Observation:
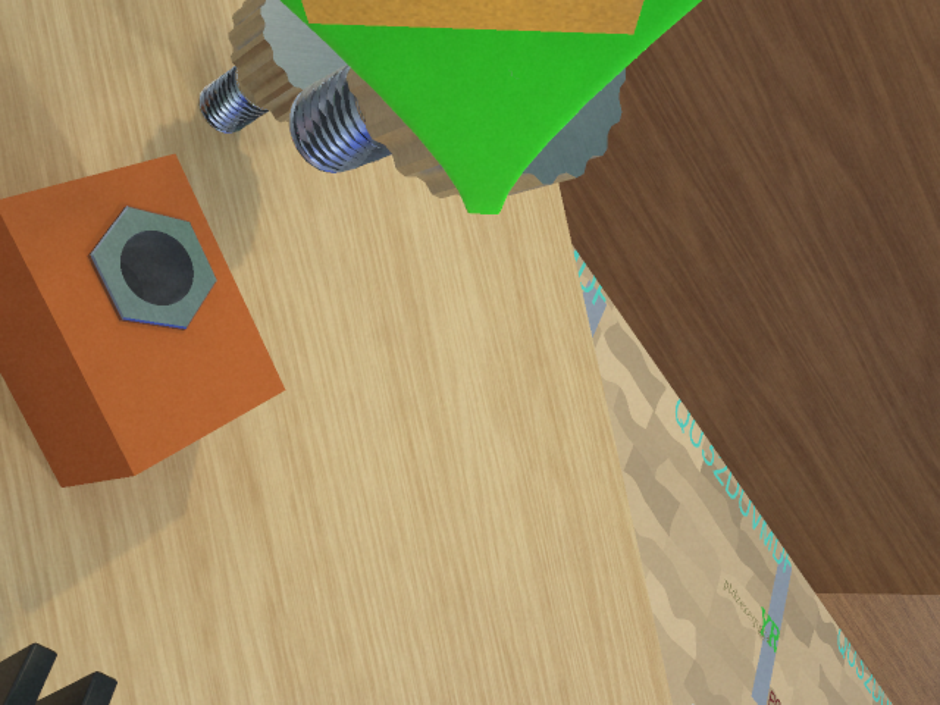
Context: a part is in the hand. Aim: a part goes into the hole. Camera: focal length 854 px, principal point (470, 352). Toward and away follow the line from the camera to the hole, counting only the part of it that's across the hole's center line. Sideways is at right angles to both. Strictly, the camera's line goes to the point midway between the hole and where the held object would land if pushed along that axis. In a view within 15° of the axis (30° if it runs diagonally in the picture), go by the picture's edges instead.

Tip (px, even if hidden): (326, 129)
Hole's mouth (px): (158, 267)
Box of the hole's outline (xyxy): [120, 230, 193, 305]
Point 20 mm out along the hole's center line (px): (203, 245)
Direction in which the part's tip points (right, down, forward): [-0.64, 0.04, 0.77]
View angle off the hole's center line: 31.0 deg
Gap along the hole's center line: 65.9 mm
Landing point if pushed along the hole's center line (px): (150, 229)

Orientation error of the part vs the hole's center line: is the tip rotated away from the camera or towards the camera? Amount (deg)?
Away, 10.1 deg

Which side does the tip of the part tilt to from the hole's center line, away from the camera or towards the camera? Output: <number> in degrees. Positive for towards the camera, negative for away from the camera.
-10.1

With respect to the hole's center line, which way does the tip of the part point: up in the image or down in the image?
Up
